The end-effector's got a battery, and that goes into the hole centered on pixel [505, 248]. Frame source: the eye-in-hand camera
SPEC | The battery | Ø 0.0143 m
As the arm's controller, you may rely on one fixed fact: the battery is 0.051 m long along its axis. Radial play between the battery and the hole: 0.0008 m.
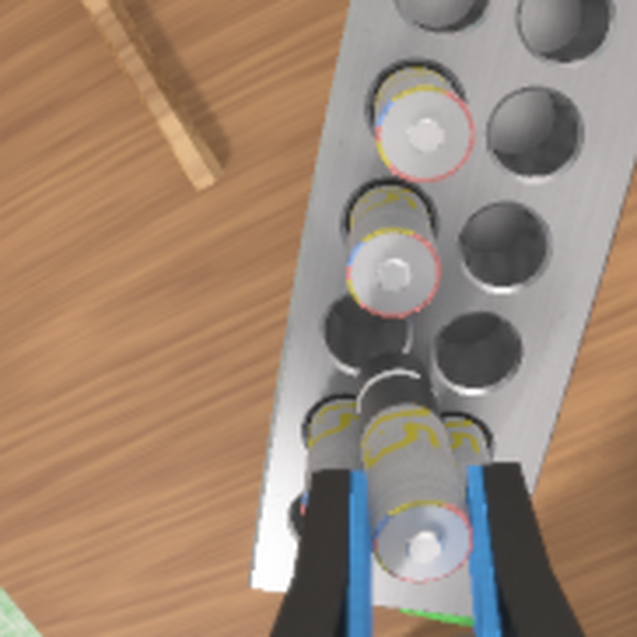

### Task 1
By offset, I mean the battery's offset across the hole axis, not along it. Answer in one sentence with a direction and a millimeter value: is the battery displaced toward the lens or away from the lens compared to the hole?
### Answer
It is displaced 19.9 mm away from the lens.
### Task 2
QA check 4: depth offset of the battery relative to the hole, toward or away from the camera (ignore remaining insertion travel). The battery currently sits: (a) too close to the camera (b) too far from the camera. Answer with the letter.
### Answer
b
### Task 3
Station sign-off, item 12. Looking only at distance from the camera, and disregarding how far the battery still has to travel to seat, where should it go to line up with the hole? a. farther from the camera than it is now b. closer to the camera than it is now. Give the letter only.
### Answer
b
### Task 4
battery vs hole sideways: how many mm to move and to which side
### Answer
25.9 mm, right
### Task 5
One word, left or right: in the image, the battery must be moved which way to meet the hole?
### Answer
right
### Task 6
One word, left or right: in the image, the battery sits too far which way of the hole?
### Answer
left
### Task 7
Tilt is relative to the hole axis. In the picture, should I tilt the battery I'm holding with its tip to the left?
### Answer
No
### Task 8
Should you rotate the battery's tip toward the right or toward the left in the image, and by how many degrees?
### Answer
Toward the right, 3°
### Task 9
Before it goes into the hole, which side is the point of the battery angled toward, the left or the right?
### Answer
It's angled toward the left.
